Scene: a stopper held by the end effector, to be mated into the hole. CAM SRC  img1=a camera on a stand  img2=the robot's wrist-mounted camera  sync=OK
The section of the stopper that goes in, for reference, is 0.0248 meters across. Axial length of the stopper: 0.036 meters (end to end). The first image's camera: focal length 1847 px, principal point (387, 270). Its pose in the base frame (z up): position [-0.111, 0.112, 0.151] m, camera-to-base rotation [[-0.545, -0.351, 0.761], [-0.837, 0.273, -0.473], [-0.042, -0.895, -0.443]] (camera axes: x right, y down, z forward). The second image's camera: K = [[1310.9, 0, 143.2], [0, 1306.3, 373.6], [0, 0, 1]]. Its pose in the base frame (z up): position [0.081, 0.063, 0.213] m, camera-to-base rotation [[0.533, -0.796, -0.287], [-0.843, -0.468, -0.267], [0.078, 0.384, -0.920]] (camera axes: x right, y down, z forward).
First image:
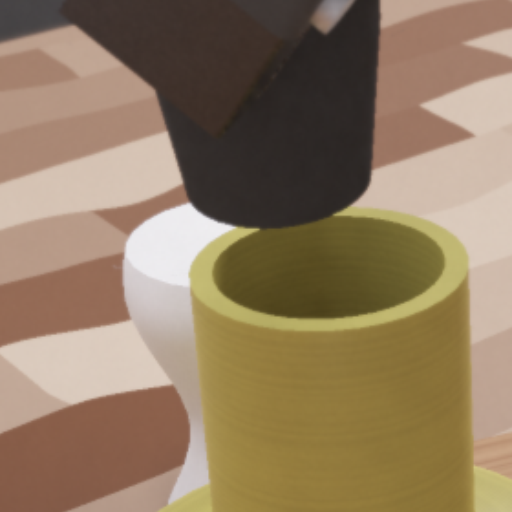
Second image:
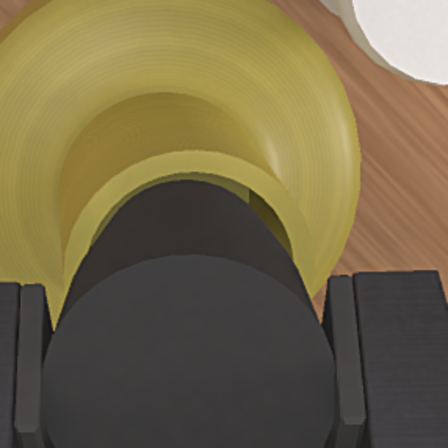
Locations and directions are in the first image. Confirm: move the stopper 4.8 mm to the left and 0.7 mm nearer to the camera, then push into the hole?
No. That move goes the wrong way. Tilt the stopper's back end 2° to the right and 5° further from the camera, pivoting on its leading end. Move the stopper 4.8 mm to the right and 0.7 mm nearer to the camera. Then push it straight in.
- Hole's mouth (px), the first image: (328, 264)
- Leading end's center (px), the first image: (279, 181)
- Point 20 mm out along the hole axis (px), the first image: (318, 94)
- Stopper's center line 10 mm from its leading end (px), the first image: (269, 98)
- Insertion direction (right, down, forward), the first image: [0.04, 0.90, 0.44]
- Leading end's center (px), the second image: (185, 265)
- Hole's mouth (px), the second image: (189, 274)
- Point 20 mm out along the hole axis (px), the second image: (210, 332)
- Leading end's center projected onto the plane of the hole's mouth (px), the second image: (176, 239)
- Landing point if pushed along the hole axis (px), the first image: (285, 265)
